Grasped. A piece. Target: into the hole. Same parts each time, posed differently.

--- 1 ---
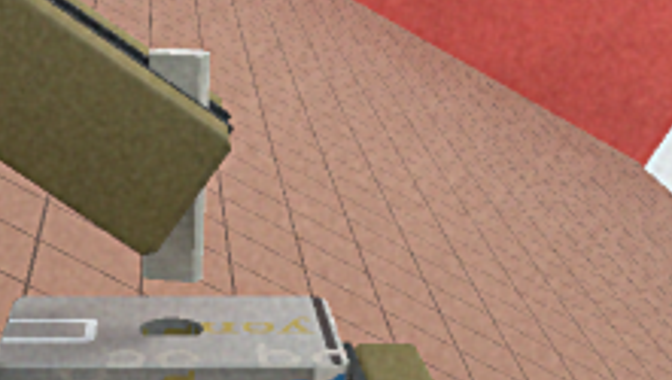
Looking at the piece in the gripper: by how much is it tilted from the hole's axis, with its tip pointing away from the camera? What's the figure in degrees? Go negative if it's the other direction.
-1

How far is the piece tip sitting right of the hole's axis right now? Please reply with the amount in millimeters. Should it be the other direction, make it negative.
0.1

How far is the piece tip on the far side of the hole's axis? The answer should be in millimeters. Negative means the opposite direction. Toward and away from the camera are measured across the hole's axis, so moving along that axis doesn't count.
0.0

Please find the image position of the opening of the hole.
(171, 328)

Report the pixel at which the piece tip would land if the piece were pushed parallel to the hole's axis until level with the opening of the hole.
(172, 328)

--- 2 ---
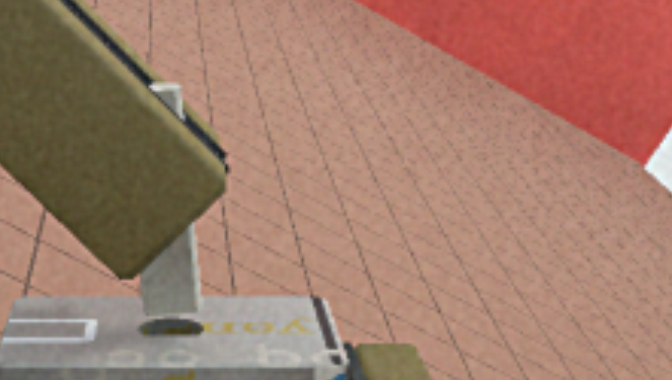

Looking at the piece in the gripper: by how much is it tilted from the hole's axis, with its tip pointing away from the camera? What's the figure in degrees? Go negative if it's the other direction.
-1

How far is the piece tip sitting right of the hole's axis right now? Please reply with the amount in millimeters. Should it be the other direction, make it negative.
0.2

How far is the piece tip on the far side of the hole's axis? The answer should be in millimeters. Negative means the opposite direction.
-0.1

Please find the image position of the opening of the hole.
(171, 328)

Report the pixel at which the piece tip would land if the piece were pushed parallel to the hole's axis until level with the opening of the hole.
(172, 329)

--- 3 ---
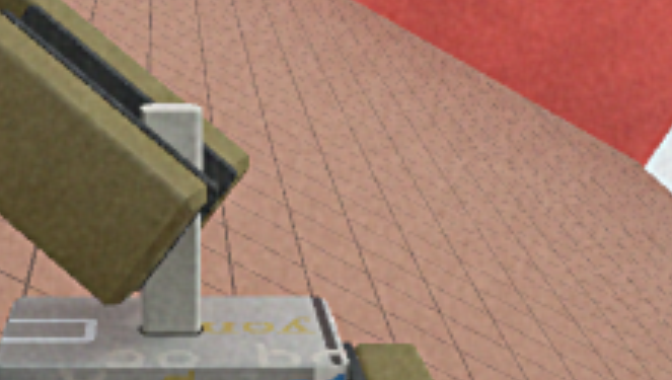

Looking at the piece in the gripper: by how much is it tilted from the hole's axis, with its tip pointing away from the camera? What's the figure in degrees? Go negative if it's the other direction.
0

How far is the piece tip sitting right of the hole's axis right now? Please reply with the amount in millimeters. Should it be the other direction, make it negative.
0.0

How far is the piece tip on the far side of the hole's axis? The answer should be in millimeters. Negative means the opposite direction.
0.0

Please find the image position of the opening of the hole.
(171, 328)

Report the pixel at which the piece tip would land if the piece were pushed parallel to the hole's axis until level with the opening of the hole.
(171, 328)

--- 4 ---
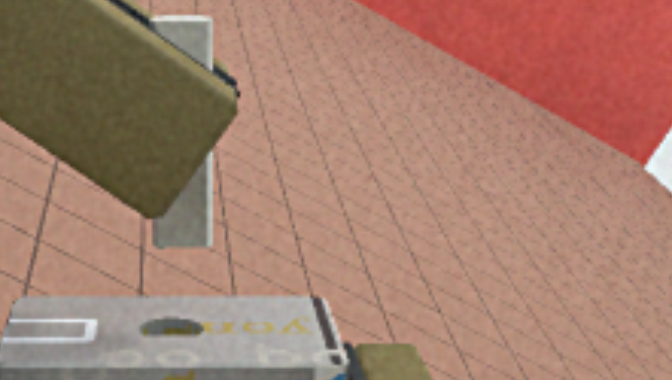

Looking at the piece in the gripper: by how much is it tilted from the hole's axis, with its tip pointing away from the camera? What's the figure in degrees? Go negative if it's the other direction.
0

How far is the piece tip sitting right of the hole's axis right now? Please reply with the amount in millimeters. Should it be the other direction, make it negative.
1.3

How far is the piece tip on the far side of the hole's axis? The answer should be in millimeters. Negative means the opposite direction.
0.5

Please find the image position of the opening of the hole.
(171, 328)

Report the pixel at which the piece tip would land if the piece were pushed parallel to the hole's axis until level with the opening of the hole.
(182, 327)

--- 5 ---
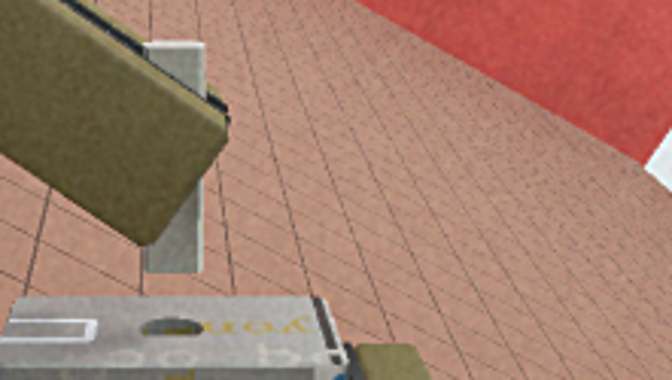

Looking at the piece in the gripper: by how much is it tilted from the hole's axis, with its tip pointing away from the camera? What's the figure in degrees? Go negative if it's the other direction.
0

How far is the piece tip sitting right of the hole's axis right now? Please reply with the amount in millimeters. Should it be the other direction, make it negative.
0.2

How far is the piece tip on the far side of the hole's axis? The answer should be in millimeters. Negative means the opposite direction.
0.0

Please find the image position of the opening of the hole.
(171, 328)

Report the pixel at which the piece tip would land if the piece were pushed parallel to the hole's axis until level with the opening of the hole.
(173, 328)

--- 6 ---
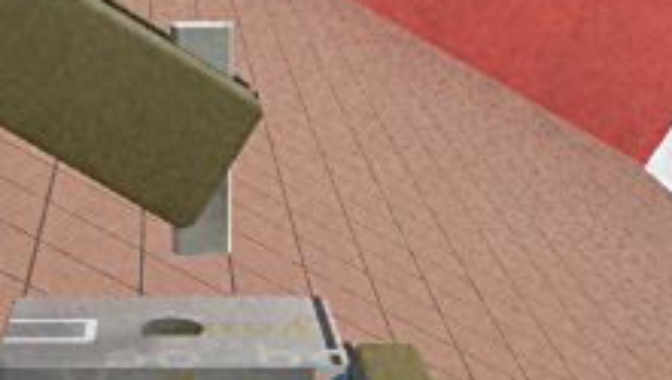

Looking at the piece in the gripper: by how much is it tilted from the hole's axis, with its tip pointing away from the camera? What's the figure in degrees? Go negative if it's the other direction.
0

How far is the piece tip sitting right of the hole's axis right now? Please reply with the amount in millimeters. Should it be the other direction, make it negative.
3.5

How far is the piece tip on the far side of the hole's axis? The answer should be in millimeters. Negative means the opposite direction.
0.1

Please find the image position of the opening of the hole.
(171, 328)

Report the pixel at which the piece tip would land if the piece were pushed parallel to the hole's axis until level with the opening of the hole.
(200, 328)
